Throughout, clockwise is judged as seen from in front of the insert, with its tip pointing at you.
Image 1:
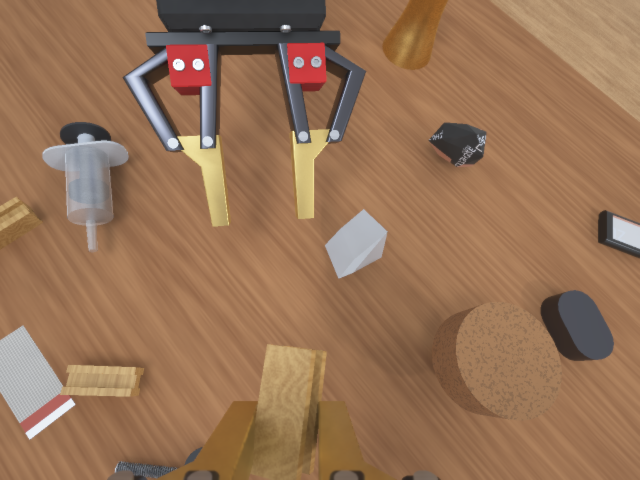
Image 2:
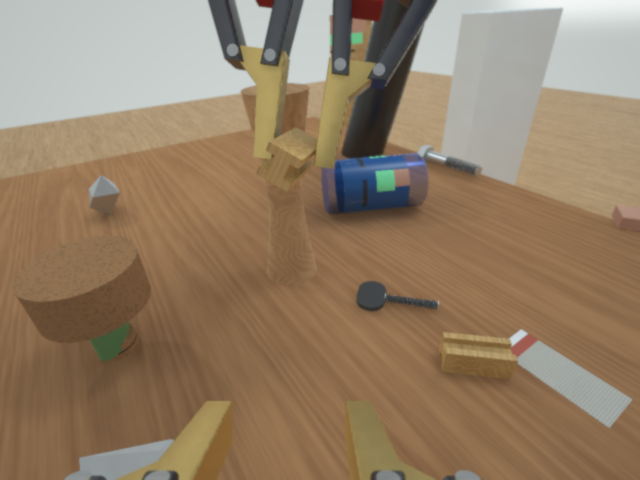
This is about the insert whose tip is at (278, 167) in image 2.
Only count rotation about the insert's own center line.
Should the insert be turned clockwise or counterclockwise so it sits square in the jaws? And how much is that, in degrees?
counterclockwise, 19°
